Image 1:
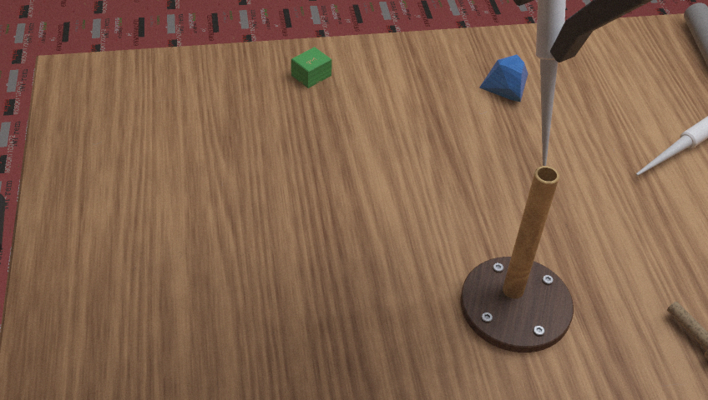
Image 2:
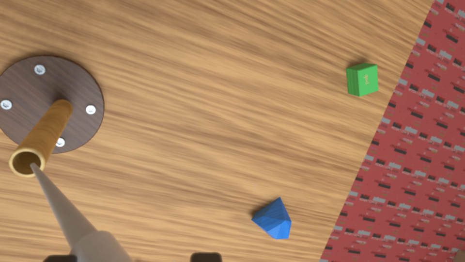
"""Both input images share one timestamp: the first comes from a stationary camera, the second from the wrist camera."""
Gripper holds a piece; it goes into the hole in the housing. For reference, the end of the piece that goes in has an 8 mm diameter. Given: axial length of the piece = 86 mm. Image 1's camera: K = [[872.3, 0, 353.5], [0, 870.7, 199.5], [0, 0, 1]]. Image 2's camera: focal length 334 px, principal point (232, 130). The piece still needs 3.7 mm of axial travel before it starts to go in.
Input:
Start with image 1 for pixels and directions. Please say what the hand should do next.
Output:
Swing the piece's rear end 12 degrees right and 23 degrees closer to the camera, pivoting on its leading end. Shift the piece 2.4 mm right and 1.4 mm closer to the camera. Then guide it straight in.
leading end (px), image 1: (544, 165)
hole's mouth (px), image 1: (547, 174)
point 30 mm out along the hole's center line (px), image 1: (561, 126)
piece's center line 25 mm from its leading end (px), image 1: (546, 112)
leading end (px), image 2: (32, 164)
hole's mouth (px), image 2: (26, 163)
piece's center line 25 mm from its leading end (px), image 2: (57, 200)
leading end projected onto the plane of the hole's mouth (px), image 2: (35, 161)
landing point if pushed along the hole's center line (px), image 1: (542, 170)
